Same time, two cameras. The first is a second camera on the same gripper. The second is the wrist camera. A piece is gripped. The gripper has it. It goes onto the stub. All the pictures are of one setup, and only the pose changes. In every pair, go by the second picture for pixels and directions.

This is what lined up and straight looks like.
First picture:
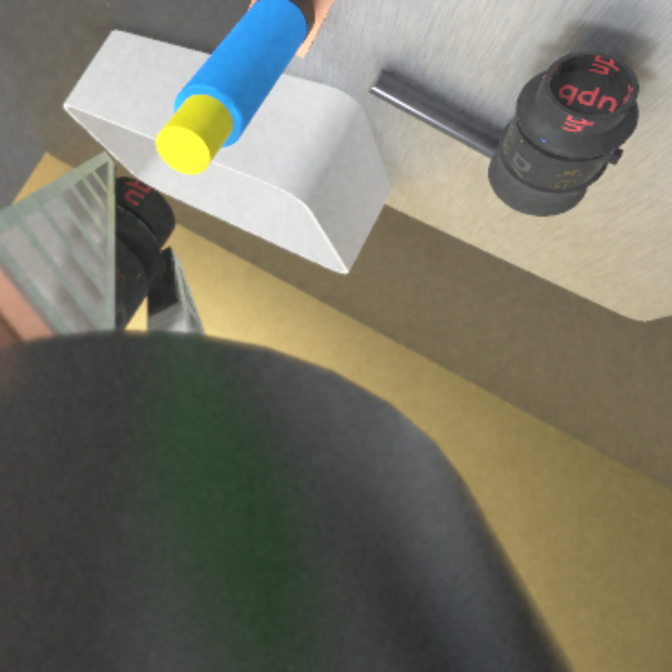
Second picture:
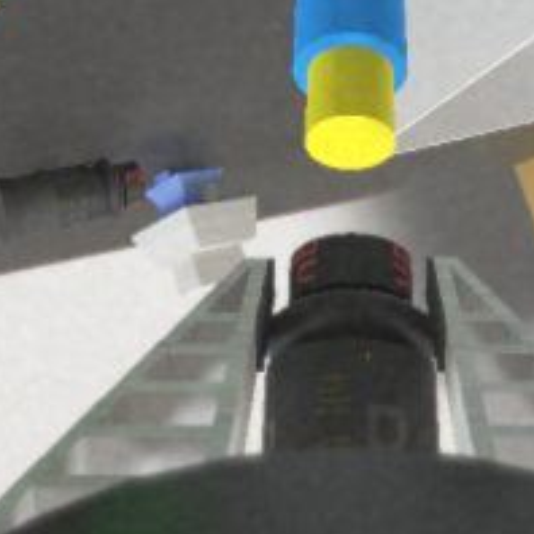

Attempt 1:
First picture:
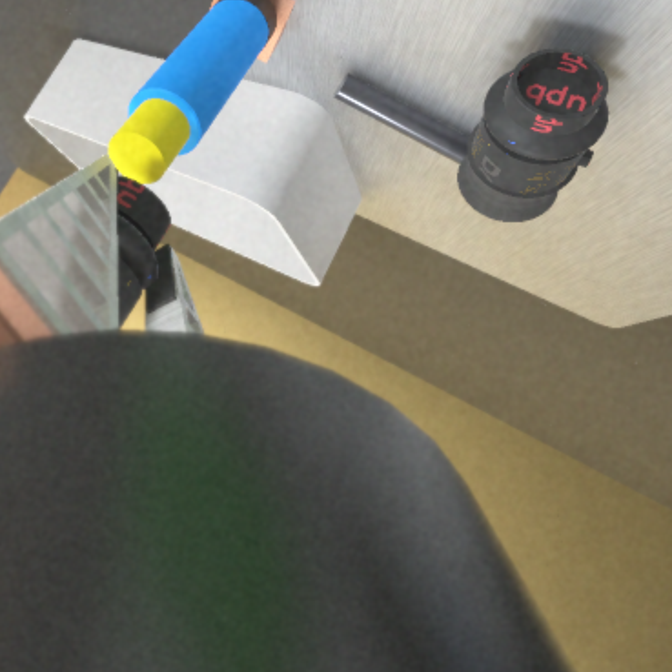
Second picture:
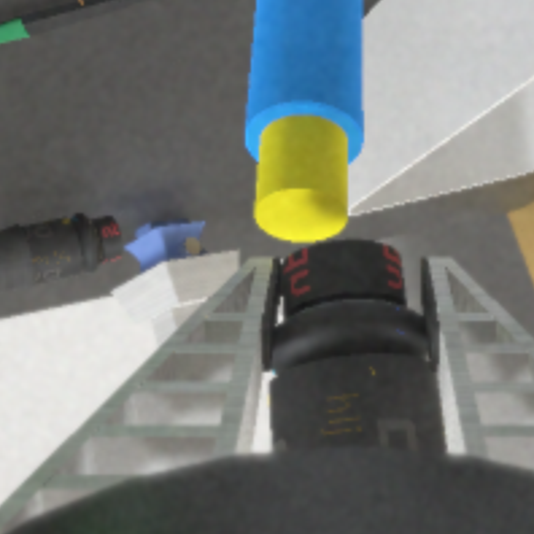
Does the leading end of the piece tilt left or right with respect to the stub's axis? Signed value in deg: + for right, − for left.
-6

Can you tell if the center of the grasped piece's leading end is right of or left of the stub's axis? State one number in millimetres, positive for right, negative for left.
7

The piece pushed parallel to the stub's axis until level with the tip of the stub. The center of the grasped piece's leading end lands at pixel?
(340, 211)
